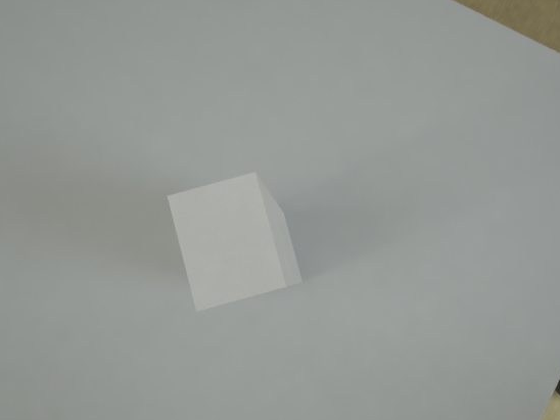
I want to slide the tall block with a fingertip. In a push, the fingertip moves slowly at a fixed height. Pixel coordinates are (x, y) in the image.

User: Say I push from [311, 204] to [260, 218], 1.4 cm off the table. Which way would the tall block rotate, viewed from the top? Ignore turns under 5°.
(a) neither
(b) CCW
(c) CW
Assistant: b
